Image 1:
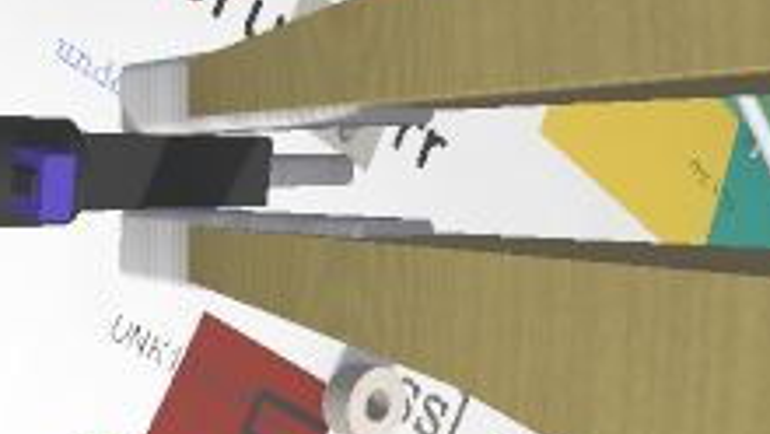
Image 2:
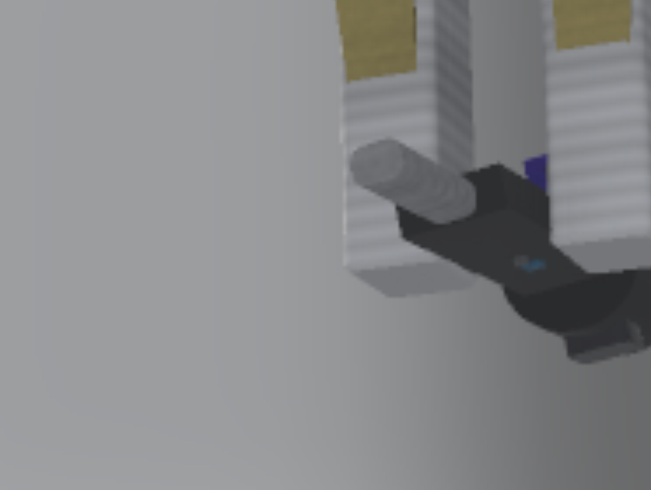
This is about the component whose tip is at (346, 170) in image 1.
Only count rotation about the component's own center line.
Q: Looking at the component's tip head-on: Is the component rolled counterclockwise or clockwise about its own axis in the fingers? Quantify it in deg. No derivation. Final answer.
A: counterclockwise, 9°
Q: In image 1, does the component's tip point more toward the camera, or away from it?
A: away
